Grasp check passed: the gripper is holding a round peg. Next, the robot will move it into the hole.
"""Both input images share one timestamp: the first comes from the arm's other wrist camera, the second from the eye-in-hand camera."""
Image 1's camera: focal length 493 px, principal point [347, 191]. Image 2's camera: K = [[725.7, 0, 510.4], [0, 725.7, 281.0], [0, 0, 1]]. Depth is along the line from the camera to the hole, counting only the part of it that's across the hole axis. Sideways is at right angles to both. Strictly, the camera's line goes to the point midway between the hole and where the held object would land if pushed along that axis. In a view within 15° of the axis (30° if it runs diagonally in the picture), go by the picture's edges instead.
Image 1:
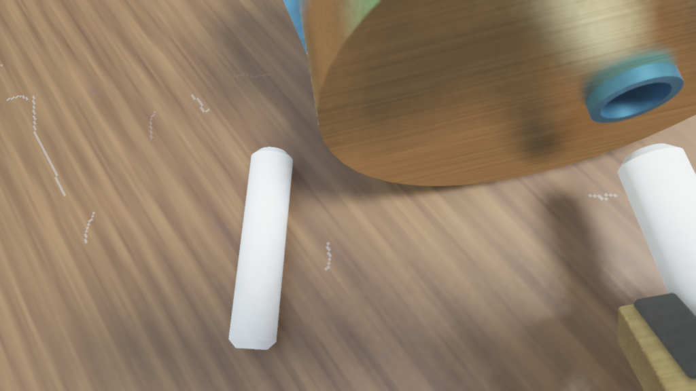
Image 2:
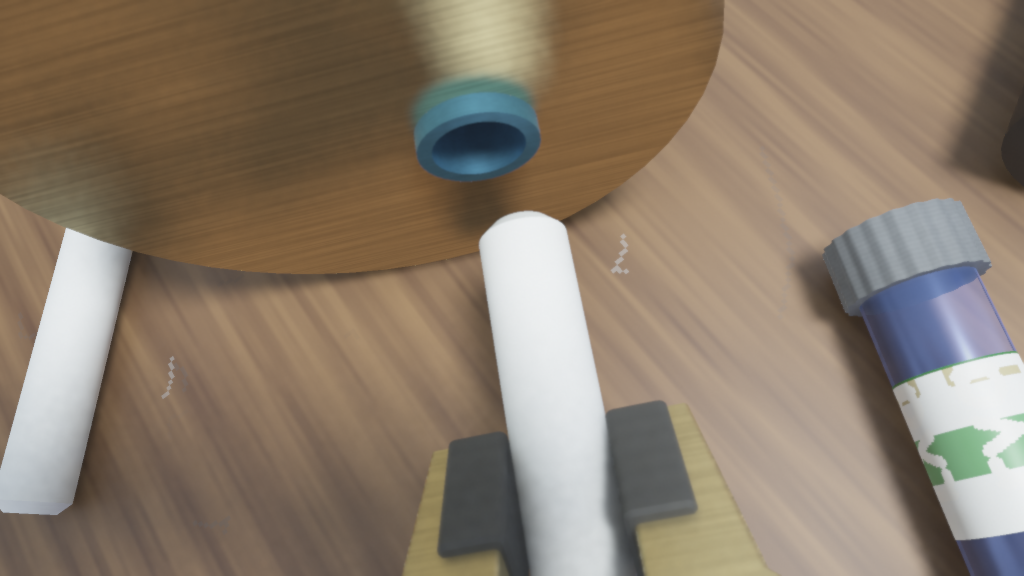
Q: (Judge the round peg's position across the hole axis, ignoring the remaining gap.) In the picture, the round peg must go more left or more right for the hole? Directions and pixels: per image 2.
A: More left

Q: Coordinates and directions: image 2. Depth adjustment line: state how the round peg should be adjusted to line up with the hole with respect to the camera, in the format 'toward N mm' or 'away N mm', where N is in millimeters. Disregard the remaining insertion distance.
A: toward 9.0 mm

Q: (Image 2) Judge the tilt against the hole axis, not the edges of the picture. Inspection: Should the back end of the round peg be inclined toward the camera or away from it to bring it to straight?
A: The back end should be inclined 2° away from the camera.

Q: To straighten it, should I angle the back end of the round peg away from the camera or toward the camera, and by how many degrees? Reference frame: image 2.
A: Away from the camera, 2 degrees
